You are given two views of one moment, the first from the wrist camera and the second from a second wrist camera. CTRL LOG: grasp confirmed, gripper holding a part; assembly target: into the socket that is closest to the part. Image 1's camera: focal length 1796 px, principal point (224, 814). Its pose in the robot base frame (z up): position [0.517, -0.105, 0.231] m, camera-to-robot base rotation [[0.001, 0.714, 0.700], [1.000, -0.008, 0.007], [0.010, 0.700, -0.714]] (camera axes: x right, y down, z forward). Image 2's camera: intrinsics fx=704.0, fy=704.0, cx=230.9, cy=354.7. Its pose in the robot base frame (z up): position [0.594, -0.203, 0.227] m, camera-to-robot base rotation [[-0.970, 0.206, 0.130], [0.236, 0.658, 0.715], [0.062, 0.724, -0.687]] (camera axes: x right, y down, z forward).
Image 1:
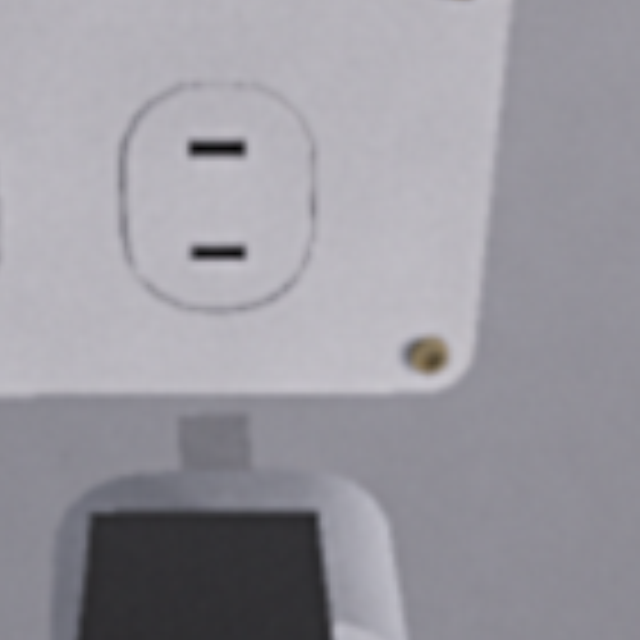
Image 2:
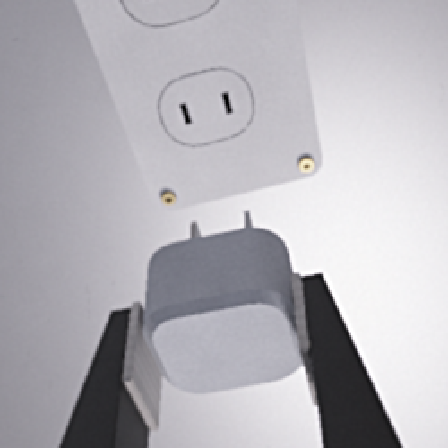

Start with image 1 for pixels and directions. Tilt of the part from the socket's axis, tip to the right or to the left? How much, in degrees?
2 degrees left

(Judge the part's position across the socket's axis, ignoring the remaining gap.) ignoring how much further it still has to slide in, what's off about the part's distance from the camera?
it's too close

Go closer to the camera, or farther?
Farther.

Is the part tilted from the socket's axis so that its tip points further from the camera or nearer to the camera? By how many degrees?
3 degrees nearer

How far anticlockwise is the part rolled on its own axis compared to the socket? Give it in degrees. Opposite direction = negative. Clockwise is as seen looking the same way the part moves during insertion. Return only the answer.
0
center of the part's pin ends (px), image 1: (213, 476)
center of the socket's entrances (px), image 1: (217, 202)
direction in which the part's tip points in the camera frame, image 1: [-0.04, -0.73, 0.68]
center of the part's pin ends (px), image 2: (223, 225)
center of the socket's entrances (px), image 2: (206, 108)
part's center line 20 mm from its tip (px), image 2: (224, 283)
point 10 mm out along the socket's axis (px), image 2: (207, 125)
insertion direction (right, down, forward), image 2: [-0.06, -0.72, 0.69]
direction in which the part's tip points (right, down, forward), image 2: [-0.03, -0.75, 0.66]
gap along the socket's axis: 60 mm
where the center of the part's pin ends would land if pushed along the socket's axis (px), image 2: (212, 104)
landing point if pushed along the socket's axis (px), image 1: (210, 186)

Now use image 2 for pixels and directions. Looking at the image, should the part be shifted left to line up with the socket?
Yes

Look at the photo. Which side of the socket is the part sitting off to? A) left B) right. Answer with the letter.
B

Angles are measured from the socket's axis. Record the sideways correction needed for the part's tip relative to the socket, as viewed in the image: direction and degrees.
Left, 2°

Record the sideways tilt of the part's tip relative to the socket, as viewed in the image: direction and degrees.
Right, 2°
